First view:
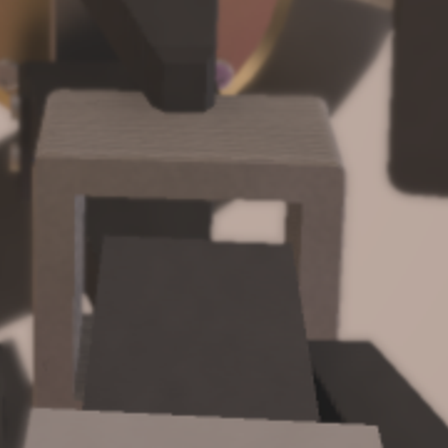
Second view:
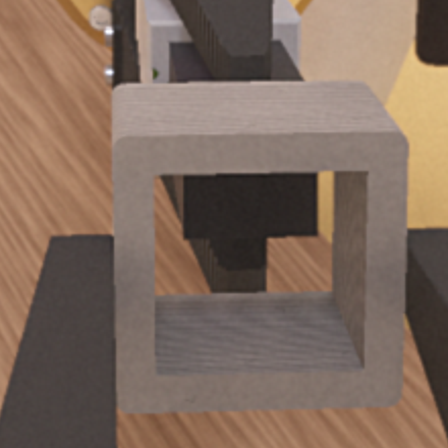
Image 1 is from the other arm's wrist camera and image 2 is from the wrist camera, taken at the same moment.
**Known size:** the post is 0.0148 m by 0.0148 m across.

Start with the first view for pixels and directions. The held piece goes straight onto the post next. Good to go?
No. Shift the held piece 1.9 mm toward the viewer. Then guide it straight on.

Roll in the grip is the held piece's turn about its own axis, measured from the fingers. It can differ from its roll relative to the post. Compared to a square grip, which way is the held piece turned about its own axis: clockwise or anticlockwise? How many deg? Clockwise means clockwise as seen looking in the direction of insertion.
0°

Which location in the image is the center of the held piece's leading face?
[185, 304]

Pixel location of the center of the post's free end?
[194, 325]

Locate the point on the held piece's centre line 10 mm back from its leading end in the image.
[184, 259]

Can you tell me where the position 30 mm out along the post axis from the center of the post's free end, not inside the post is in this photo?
[193, 197]

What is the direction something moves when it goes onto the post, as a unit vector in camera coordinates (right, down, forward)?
[-0.13, 0.24, -0.96]

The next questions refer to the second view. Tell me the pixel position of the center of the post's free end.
[251, 173]

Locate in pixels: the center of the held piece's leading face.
[240, 205]

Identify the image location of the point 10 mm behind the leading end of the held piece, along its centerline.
[250, 239]

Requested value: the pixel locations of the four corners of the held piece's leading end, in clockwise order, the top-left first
[111, 83], [370, 79], [365, 322], [114, 328]

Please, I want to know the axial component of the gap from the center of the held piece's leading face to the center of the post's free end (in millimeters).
8.8 mm

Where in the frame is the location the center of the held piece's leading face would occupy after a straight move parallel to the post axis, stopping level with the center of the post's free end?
[233, 180]

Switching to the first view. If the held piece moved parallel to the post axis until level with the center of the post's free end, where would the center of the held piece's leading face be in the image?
[185, 347]
